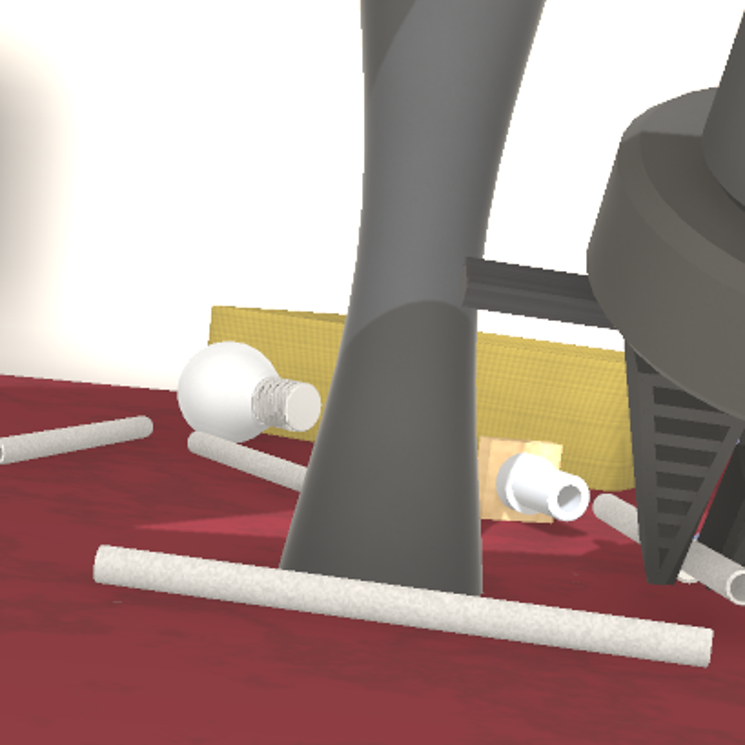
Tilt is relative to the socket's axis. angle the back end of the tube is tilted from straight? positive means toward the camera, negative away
+14.9°

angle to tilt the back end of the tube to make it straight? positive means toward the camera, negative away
-14.9°

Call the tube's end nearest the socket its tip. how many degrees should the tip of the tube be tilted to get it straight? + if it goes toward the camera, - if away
+14.9°

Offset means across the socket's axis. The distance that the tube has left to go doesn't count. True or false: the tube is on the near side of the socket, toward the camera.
False
